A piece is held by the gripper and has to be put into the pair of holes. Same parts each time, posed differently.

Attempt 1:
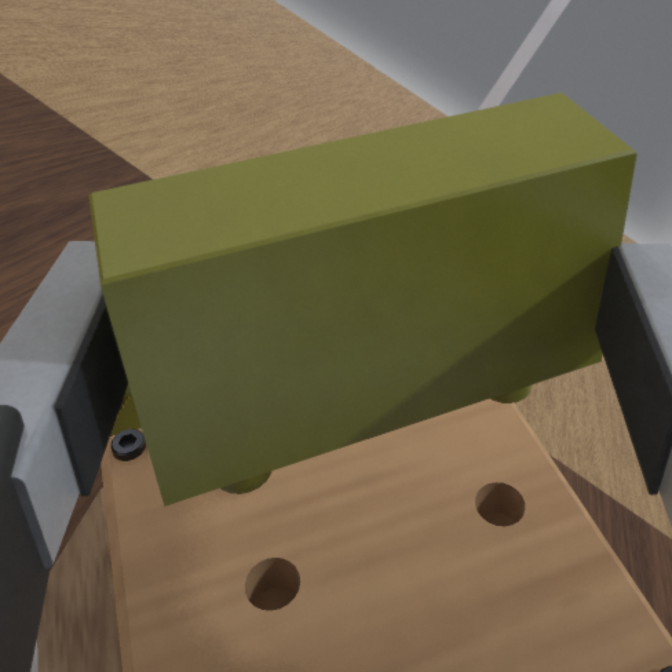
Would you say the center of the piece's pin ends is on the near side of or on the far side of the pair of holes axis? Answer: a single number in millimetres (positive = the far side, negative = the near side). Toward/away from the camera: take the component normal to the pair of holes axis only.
-0.9
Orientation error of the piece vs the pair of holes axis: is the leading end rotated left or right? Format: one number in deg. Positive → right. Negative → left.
2
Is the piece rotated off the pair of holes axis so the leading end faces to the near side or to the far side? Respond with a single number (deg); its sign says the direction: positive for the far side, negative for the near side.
1
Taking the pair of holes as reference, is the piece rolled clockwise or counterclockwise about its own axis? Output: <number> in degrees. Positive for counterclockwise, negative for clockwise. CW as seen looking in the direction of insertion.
0
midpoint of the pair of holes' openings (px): (391, 541)
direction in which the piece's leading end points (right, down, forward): [0.02, 0.84, 0.55]

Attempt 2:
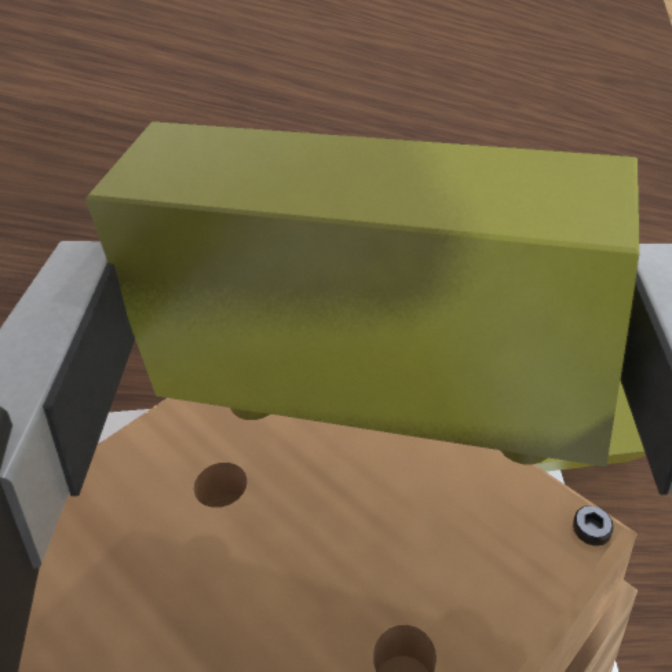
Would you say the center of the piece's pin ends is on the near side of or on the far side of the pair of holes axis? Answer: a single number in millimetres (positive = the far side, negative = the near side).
8.4
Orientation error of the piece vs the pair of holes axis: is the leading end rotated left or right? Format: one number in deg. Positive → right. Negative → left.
5
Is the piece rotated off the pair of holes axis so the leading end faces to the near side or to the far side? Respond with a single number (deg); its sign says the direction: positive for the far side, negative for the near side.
3
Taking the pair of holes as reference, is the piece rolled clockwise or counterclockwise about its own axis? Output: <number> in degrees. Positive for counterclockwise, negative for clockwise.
29
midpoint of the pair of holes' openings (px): (304, 562)
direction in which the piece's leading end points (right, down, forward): [0.07, 0.81, 0.58]

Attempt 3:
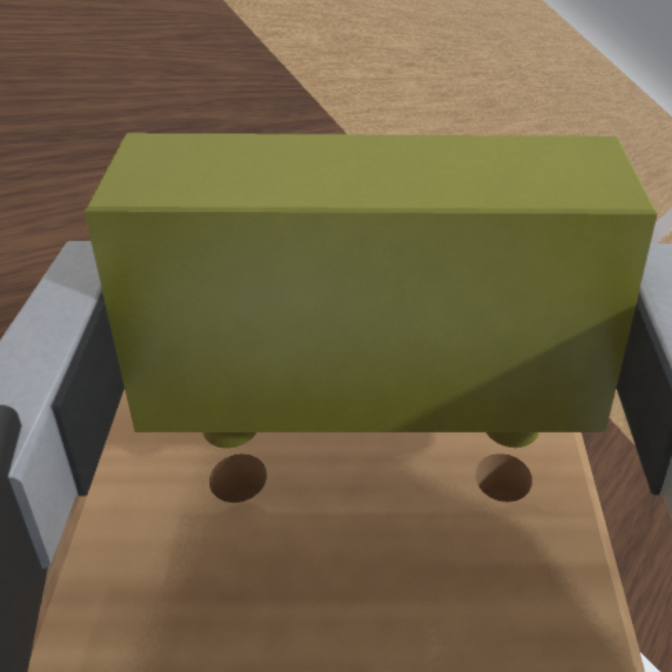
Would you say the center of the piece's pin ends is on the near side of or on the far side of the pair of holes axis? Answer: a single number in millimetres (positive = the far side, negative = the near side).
0.0
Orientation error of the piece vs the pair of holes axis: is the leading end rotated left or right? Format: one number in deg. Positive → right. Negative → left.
0
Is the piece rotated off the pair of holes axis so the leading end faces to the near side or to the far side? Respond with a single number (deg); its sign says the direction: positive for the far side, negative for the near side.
0
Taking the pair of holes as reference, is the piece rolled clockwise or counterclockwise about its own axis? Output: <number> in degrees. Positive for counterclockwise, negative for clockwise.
0
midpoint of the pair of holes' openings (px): (371, 477)
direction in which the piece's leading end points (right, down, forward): [-0.01, 0.84, 0.54]

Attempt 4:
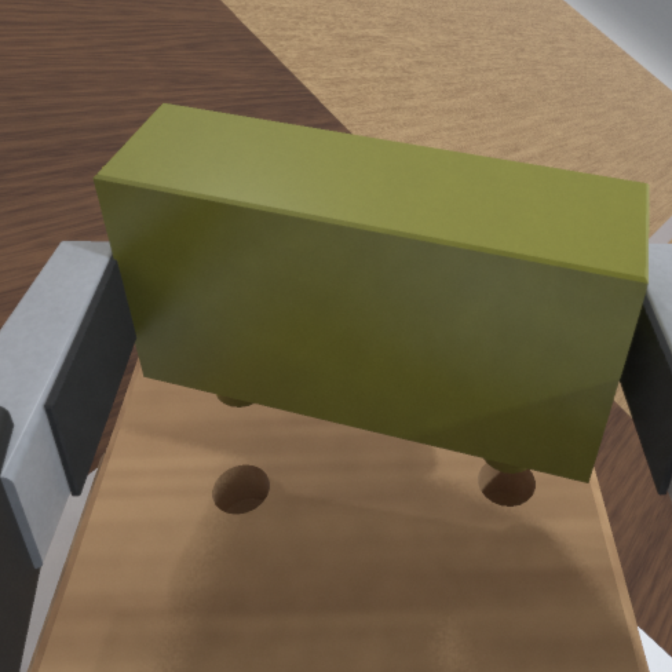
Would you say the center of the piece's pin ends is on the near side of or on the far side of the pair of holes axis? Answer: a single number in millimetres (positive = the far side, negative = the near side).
2.7
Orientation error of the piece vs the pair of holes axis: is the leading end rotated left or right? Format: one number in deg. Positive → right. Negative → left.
-2
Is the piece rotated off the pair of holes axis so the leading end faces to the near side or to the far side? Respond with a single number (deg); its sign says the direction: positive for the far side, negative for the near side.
5
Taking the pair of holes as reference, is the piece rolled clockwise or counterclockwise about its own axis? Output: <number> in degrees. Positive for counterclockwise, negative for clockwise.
-16
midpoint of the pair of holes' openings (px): (373, 485)
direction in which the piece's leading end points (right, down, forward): [-0.02, 0.80, 0.60]

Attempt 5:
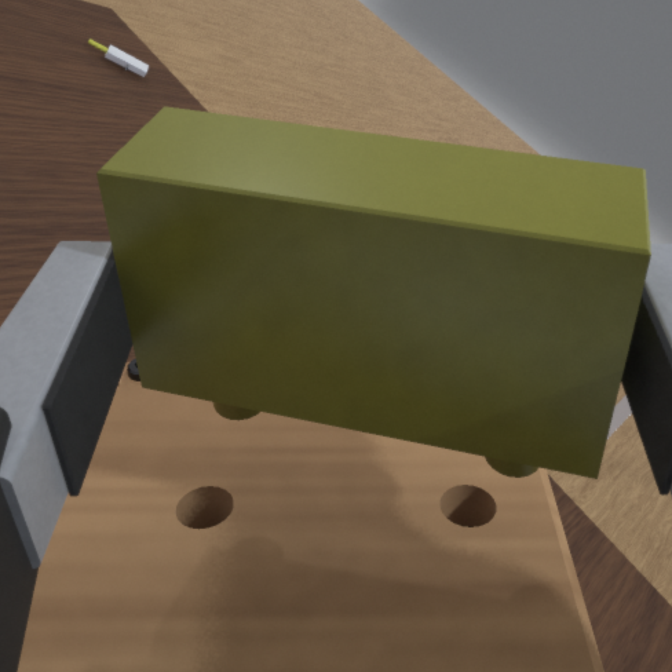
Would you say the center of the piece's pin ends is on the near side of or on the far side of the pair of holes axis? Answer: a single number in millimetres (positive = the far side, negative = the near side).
-1.7
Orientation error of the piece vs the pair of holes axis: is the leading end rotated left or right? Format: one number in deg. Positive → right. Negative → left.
0
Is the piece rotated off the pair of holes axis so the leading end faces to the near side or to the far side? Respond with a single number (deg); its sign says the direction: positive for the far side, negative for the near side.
11
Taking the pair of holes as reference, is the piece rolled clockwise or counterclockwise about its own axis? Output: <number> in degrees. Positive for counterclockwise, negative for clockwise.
-14
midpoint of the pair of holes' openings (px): (337, 506)
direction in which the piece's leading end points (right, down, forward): [-0.01, 0.84, 0.54]

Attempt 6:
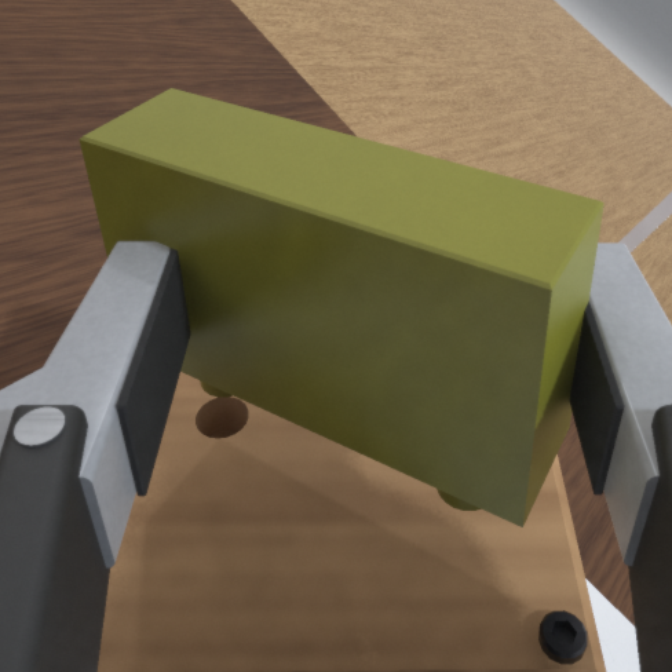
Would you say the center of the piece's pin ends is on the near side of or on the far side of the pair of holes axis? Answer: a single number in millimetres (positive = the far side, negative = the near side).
-13.2
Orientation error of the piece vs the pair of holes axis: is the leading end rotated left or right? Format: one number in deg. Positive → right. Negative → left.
1
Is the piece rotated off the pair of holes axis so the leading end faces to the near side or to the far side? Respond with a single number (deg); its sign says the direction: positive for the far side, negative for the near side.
-2
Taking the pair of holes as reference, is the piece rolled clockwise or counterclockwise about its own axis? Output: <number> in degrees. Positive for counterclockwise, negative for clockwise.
-30
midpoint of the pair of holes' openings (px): (344, 416)
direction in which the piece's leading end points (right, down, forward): [0.01, 0.85, 0.52]

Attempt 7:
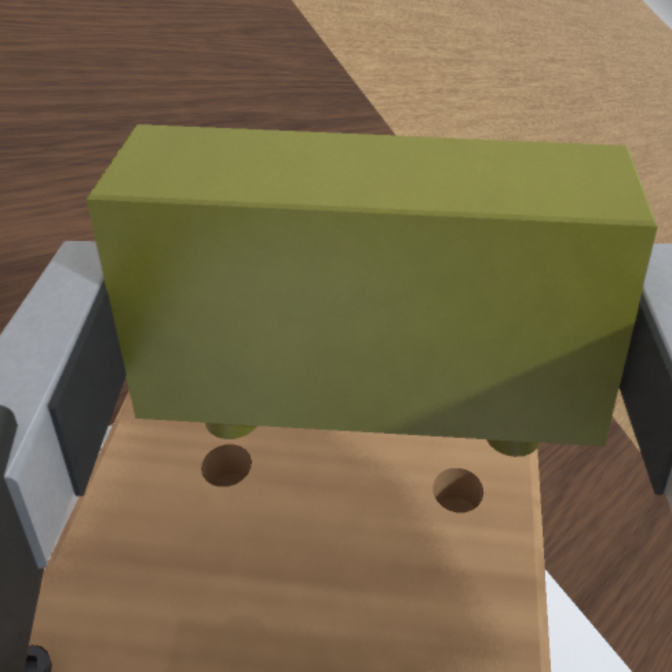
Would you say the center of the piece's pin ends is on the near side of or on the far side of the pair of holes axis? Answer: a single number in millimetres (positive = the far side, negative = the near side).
-10.3
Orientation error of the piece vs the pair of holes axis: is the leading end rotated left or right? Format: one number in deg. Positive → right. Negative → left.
1
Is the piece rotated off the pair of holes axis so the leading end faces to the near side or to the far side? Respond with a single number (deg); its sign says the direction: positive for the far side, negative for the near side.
-2
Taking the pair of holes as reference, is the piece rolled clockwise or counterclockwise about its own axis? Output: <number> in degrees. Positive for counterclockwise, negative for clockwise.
2
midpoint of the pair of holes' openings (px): (341, 477)
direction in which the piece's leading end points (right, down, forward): [-0.01, 0.84, 0.54]
